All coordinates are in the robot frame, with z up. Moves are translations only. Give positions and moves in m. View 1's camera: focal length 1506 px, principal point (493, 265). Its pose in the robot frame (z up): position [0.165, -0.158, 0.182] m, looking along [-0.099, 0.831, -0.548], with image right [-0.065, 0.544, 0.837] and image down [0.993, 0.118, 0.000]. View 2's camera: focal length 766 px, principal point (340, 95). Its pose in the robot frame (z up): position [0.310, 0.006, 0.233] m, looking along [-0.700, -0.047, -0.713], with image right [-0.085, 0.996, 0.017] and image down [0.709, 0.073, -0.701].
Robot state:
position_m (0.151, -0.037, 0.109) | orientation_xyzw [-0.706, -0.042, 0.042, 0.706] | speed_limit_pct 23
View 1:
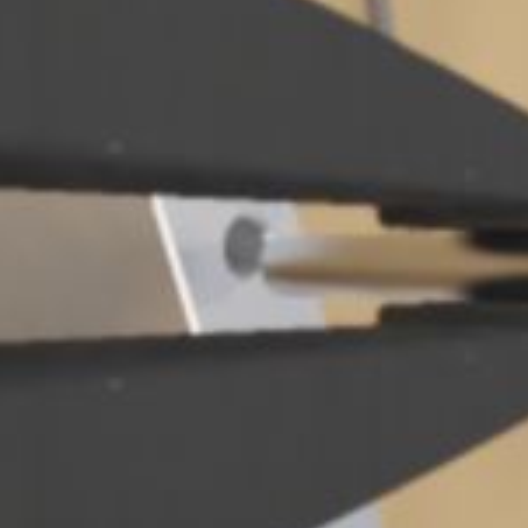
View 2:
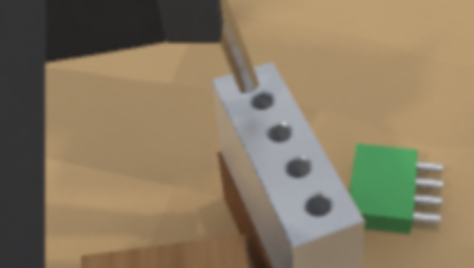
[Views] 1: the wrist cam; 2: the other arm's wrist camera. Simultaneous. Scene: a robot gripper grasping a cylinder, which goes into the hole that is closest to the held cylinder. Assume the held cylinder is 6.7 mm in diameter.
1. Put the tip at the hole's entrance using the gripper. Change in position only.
(-0.003, 0.003, -0.008)

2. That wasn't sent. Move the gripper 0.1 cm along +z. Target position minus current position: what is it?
(0.000, 0.000, 0.001)
